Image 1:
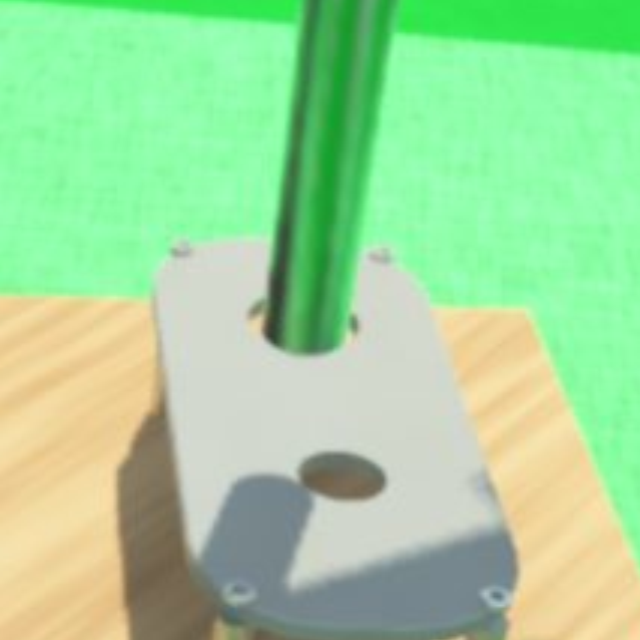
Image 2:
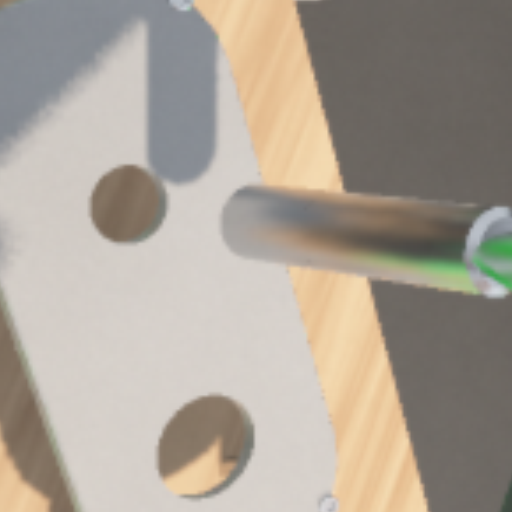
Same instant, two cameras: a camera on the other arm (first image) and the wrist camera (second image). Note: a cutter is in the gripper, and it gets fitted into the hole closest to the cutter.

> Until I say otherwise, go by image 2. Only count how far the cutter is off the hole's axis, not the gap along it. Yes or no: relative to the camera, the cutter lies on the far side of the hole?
Yes

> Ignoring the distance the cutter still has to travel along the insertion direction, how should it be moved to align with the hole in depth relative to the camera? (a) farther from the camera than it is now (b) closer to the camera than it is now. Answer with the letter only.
b

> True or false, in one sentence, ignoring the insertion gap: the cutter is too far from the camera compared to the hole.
True, it is too far from the camera.

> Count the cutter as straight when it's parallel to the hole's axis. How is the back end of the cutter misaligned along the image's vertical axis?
Tilted up

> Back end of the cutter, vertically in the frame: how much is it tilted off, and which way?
2.2°, up

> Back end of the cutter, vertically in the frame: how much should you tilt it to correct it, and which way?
2.2°, down
